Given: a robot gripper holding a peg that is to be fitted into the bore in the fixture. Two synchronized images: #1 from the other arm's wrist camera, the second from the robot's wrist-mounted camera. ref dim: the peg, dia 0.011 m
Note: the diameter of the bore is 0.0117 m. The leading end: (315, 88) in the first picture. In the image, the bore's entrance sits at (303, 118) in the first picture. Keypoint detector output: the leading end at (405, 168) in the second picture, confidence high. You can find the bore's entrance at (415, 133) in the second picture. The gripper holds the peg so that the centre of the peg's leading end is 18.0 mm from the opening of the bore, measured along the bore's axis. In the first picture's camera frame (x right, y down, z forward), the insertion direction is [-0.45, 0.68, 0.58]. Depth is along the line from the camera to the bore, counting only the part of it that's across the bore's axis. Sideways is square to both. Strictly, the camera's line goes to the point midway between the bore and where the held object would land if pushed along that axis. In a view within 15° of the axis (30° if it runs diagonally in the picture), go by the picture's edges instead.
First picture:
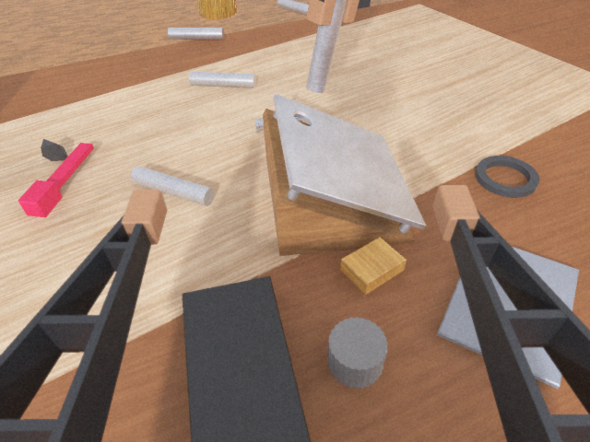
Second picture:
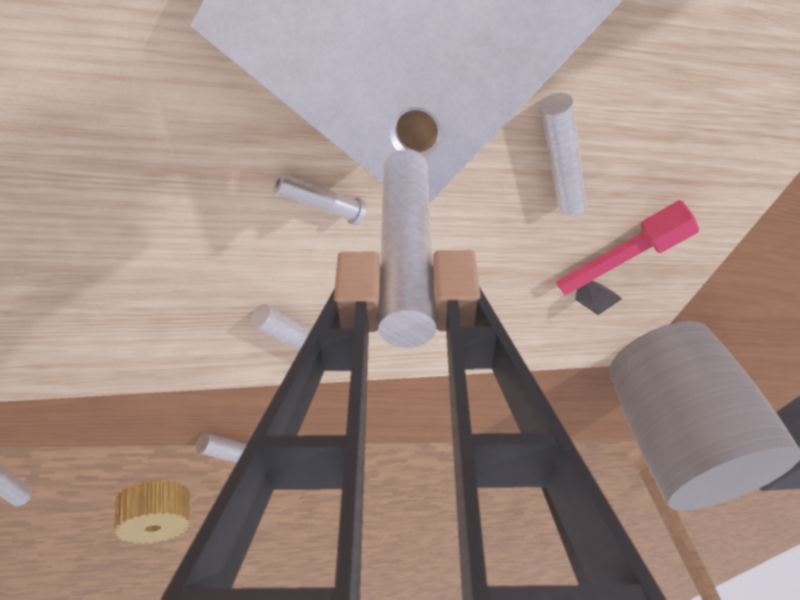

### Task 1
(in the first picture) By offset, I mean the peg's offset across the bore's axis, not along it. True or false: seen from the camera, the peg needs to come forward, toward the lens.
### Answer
True
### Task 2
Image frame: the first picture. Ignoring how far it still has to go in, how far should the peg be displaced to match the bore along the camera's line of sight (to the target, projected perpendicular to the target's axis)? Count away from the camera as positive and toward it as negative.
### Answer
-1.5 mm
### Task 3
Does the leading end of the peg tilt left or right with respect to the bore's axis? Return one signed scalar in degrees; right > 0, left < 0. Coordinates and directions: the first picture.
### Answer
16
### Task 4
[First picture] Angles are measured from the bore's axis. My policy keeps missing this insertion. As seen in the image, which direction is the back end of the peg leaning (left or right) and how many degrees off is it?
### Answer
Left, 16 degrees
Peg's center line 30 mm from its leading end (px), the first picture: (328, 32)
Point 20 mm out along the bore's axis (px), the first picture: (320, 88)
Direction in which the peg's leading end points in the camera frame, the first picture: [-0.18, 0.77, 0.61]
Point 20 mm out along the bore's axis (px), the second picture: (404, 159)
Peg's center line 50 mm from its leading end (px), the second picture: (407, 317)
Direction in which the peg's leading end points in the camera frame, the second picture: [0.00, -0.72, 0.69]
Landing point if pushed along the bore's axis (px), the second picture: (415, 143)
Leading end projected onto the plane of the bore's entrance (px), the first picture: (300, 115)
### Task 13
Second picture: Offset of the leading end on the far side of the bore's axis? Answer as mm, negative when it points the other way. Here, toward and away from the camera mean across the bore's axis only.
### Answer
2.8
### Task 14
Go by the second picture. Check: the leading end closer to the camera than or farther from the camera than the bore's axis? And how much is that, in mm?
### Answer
Farther, 2.8 mm
